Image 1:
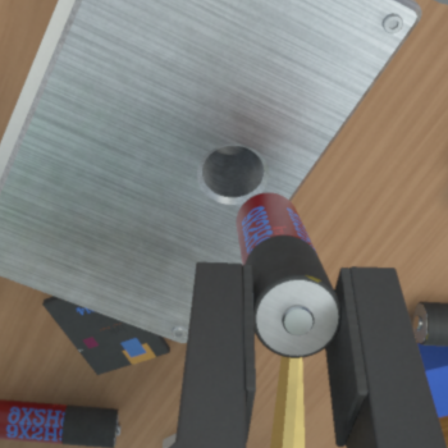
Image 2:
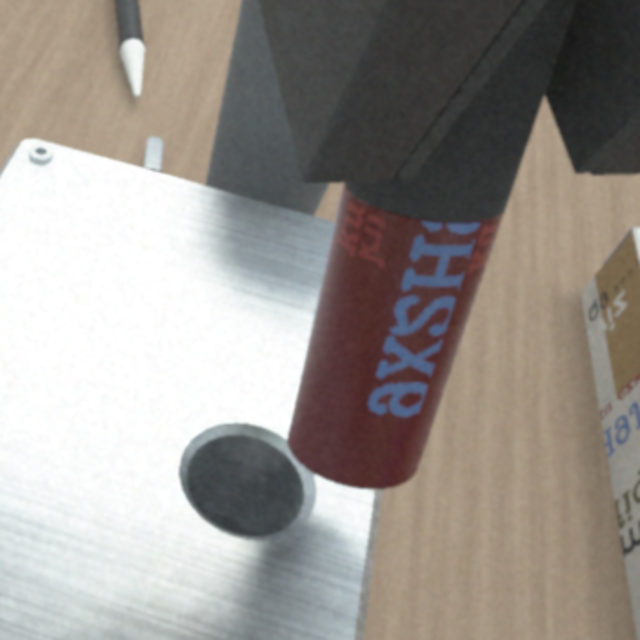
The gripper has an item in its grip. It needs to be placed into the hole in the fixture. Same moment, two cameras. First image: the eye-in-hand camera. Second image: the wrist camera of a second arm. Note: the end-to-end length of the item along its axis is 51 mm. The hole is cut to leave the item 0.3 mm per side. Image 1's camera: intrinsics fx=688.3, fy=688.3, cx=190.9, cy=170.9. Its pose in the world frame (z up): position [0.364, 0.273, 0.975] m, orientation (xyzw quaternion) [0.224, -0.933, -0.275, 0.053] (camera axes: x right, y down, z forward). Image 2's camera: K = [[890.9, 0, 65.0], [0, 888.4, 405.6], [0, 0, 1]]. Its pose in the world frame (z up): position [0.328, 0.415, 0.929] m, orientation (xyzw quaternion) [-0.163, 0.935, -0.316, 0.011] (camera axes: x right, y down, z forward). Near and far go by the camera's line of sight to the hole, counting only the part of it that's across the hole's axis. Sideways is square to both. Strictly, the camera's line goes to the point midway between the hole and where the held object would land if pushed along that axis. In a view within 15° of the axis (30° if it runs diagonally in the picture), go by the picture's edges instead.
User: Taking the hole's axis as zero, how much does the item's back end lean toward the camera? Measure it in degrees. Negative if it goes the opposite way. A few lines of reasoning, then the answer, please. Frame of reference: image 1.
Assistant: Tip at (267, 222)
50 mm back along its center line: (297, 318)
If it were straight, that would be at (287, 401)
The difference has a component of 69.1 px toward the camera
At about 4.27 px/mm, that's 69.1 / 4.27 = 16.2 mm
Its back end leans asin(16.2 / 50) = 19° that way, so its tip points away from the camera
Answer: 19
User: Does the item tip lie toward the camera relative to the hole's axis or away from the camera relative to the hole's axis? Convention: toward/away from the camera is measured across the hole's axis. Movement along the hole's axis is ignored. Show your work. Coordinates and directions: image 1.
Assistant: Image 1: tip at (267, 222), hole at (233, 175)
Image 2: tip at (351, 451), hole at (247, 478)
Let g be the gap along the axis, d the offset away from image 1's camera, and s the offset to the right in image 1
s ≈ 7.0 mm
In image 1 it looks 11.1 mm out along the axis: 0.54 g + 0.84 d - 0.03 s = 11.1
In image 2 it looks 7.6 mm out along the axis: 0.58 g - 0.6 d + 0.54 s = 7.6
Solving: g = 12.3 mm, d = 5.5 mm
Answer: Away
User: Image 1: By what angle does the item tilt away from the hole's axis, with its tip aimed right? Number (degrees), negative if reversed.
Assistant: -3
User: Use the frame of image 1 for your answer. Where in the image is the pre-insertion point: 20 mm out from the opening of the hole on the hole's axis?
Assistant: (235, 225)
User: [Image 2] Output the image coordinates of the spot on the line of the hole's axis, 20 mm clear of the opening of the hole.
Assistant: (293, 379)
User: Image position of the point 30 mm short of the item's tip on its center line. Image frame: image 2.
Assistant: (423, 194)
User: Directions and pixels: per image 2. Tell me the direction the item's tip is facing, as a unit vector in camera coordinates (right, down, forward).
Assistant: [-0.04, 0.82, 0.57]
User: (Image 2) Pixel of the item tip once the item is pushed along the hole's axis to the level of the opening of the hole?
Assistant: (317, 506)
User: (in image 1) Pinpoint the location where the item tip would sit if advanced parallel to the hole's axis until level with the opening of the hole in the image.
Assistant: (263, 191)
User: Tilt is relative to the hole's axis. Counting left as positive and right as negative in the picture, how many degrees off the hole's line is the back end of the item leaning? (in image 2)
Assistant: 11°
